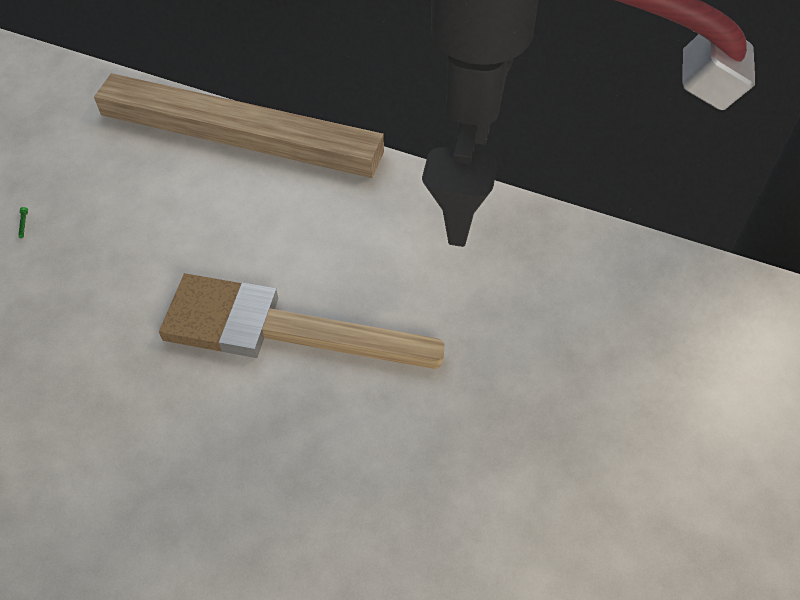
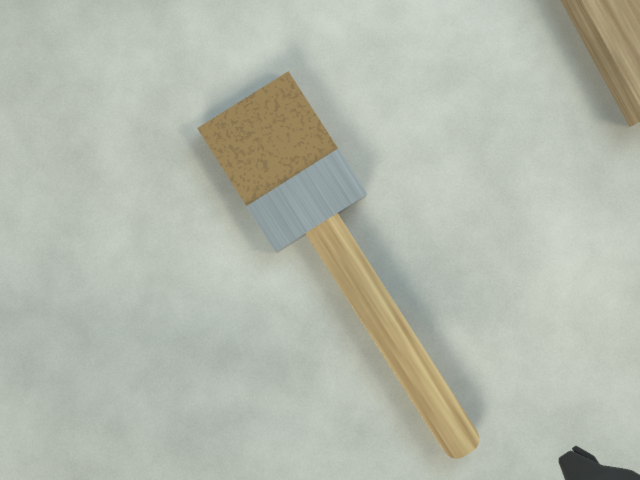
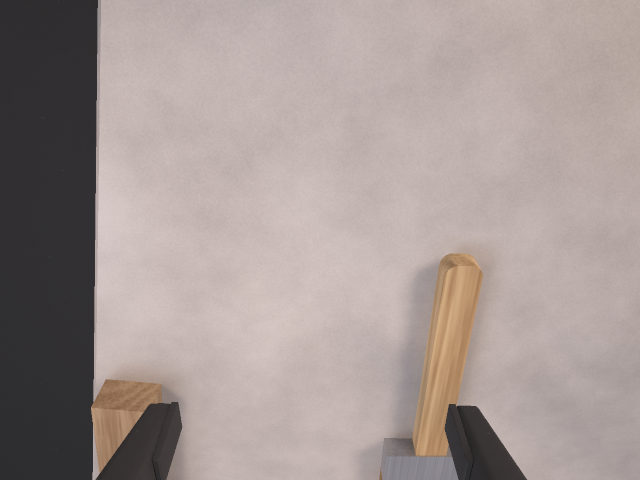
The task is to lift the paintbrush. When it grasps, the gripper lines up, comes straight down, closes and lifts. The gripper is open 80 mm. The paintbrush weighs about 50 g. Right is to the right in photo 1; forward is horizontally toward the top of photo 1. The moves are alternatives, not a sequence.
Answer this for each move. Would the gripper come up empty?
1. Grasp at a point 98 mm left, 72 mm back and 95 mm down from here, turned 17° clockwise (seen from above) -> No
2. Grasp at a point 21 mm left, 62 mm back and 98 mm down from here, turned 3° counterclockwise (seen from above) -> No
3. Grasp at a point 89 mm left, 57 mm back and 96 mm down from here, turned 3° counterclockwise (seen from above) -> No
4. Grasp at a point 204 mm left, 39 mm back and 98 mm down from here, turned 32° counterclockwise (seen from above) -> Yes
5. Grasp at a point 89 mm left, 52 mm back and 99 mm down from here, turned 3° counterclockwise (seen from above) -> No
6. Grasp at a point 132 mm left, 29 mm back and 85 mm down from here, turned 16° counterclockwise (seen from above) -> Yes
